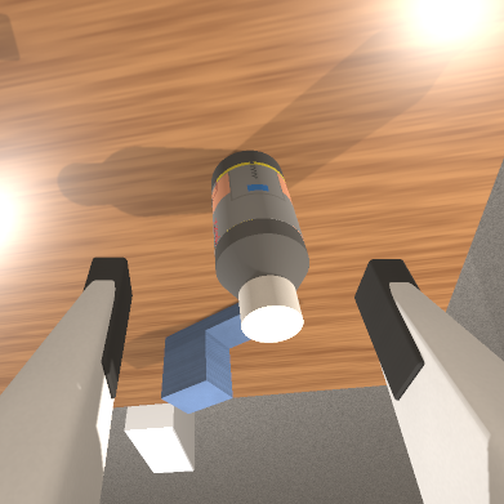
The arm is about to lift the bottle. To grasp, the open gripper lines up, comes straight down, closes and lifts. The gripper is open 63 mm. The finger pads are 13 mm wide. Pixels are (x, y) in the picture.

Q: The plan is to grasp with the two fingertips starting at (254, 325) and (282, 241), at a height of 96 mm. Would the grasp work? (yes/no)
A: yes
